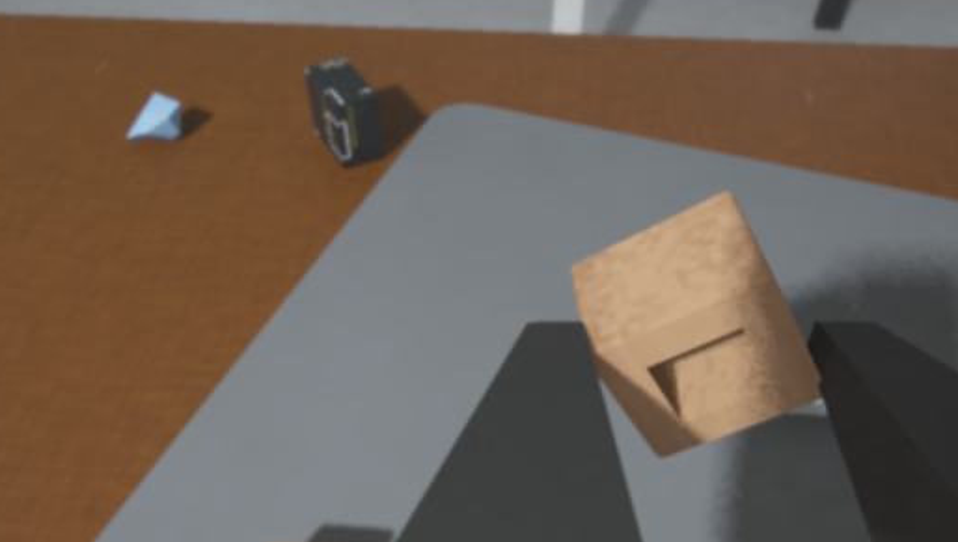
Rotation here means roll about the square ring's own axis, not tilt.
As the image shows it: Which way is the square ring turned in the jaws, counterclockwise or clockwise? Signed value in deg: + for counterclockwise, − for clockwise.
32
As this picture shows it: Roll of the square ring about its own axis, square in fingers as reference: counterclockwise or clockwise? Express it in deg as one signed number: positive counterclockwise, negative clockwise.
32
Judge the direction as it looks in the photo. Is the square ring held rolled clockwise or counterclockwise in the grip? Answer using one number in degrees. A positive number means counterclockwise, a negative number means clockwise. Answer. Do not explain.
32
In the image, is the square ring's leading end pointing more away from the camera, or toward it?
away
